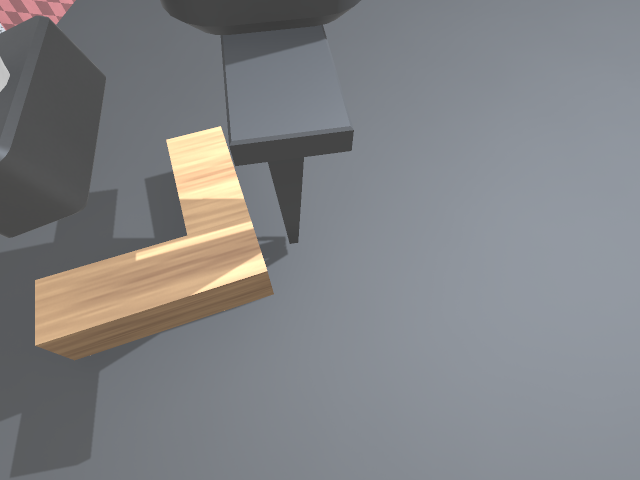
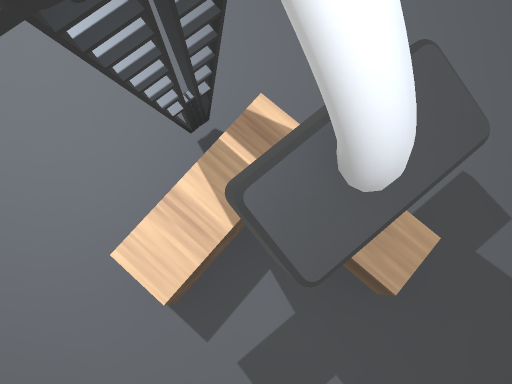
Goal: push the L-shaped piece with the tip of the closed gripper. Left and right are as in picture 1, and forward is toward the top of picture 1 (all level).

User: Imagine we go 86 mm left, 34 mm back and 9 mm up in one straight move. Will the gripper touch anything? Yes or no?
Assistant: Yes
